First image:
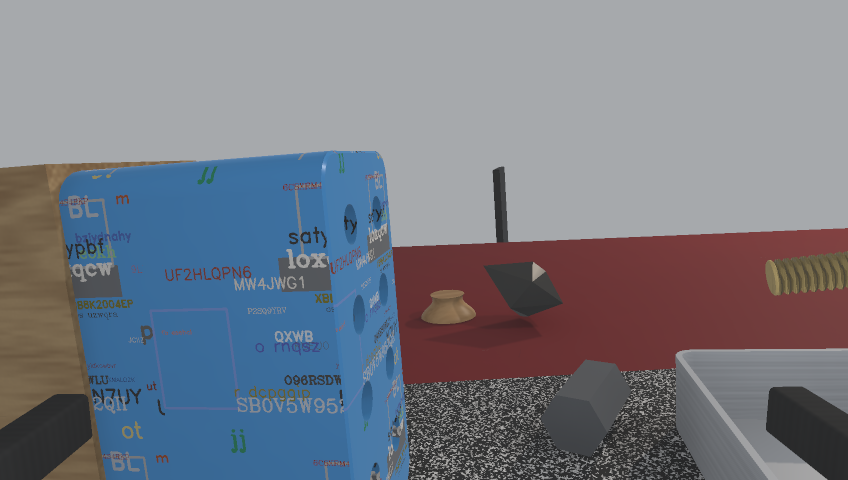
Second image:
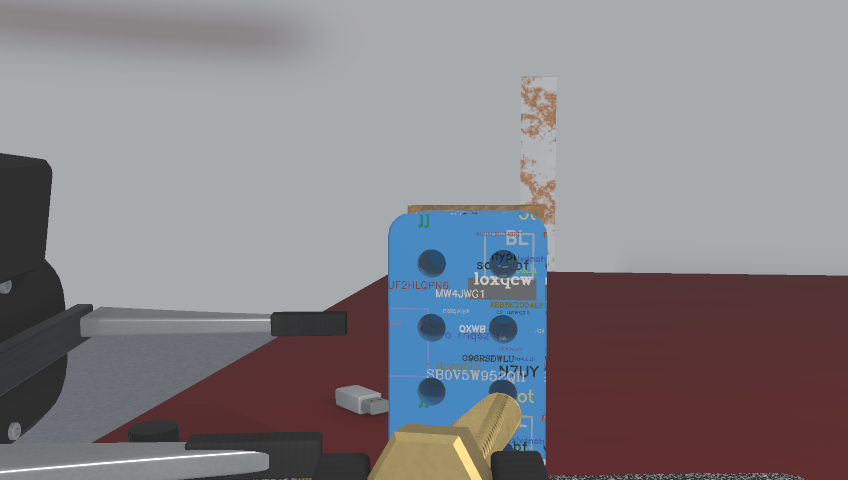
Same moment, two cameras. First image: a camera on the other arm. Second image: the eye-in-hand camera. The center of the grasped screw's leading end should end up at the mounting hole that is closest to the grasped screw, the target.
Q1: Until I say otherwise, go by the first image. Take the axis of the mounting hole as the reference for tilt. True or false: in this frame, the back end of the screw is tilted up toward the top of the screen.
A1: True

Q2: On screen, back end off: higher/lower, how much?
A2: Higher, 5°

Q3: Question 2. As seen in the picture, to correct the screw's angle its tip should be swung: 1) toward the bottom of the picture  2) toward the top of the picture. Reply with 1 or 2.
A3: 2

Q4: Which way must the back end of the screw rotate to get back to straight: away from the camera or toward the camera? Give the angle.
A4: Away from the camera, 10°

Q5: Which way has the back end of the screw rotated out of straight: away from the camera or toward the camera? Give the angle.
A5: Toward the camera, 10°

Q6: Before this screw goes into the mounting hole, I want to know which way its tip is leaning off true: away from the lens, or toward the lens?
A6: Away from the lens
